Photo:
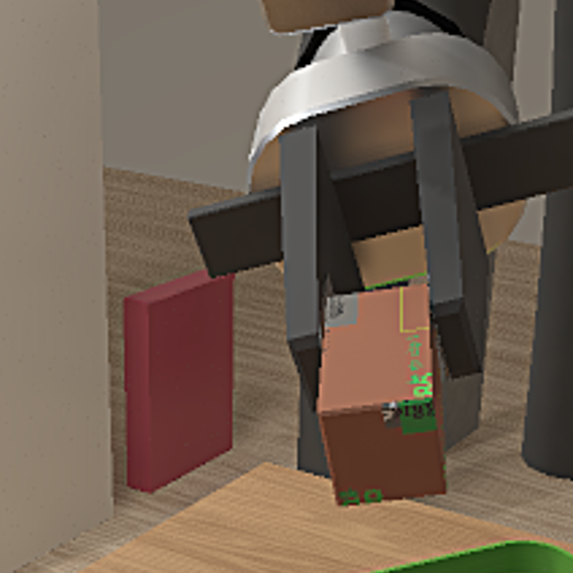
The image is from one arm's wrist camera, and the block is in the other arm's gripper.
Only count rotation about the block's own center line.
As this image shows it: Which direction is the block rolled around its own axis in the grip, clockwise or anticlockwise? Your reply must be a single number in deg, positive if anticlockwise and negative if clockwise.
-6
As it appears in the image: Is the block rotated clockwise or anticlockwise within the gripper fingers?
clockwise
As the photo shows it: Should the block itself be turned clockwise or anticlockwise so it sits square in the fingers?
anticlockwise
